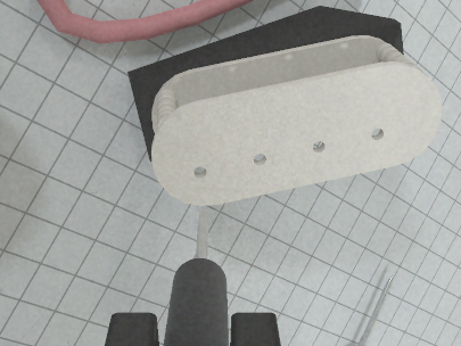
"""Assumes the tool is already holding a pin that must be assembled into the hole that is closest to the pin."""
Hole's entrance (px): (200, 172)
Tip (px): (204, 210)
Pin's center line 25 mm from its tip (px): (201, 254)
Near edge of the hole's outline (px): (199, 166)
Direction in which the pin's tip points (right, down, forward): [-0.03, -0.15, 0.99]
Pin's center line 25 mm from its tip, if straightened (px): (213, 279)
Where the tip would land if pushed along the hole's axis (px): (198, 171)
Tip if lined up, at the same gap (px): (205, 211)

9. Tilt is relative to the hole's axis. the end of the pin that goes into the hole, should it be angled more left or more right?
left

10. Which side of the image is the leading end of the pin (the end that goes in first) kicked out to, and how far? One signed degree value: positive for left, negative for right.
-3°

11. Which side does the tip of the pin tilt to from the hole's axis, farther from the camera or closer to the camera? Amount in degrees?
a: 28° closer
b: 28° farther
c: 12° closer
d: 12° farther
d

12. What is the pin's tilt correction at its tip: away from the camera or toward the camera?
The tip needs 12° toward the camera.

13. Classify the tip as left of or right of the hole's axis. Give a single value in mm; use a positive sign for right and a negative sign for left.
0
